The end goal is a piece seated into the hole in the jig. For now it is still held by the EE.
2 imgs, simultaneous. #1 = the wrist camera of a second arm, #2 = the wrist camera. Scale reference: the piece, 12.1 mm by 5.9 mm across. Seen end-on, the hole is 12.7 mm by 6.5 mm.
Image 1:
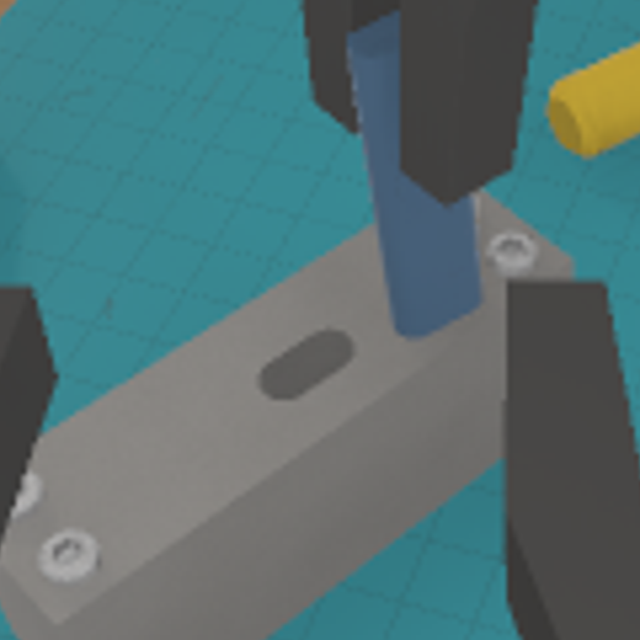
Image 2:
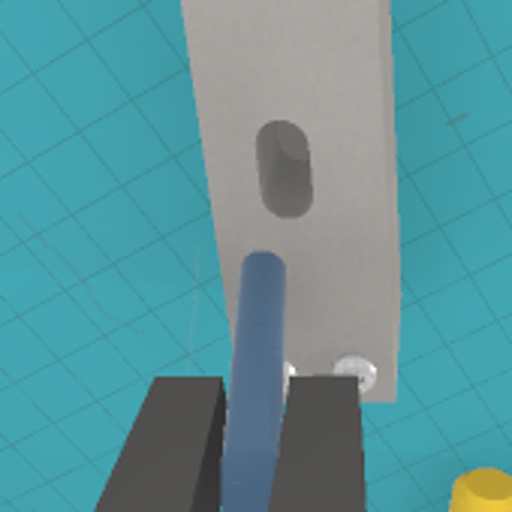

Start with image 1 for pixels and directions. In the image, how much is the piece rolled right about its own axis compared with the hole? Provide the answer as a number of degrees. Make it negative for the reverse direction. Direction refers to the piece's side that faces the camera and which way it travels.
-7
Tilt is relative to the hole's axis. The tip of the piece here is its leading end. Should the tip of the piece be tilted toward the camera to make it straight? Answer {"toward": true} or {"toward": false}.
{"toward": false}
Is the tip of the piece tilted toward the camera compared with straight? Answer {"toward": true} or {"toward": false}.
{"toward": true}
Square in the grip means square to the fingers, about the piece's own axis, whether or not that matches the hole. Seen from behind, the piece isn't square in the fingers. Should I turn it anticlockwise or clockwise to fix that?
anticlockwise
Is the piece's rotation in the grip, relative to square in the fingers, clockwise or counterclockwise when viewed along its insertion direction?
Clockwise
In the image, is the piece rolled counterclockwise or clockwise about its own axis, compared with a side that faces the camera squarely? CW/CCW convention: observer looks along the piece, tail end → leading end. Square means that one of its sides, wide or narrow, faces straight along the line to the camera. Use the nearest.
Counterclockwise
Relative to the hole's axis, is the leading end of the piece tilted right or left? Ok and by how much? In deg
Right, 2°
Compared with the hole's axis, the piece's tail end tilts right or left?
Left
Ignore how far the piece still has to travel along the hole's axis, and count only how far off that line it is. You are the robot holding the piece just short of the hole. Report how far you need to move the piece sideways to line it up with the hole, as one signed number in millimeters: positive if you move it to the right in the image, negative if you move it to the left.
-16.1 mm
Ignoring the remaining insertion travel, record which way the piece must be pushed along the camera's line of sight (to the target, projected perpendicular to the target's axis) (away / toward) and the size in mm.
Toward, 5.8 mm
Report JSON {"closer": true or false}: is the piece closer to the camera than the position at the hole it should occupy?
{"closer": false}
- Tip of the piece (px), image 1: [437, 309]
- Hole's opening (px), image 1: [306, 364]
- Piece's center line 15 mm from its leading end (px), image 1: [425, 215]
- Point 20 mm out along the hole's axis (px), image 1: [286, 248]
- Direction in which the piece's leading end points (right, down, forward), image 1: [0.02, 0.68, 0.73]
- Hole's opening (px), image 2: [284, 170]
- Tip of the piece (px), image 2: [263, 292]
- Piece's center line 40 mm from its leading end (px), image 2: [251, 488]
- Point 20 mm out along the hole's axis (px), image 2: [263, 245]
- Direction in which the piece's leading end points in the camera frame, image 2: [-0.12, -0.61, 0.78]
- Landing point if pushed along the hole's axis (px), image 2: [263, 290]
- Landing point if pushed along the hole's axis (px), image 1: [437, 311]
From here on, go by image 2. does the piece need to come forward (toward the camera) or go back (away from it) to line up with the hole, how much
forward, 17.1 mm
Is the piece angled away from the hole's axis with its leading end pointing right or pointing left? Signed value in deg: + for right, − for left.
-5
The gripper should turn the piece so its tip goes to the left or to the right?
So the tip goes to the right.
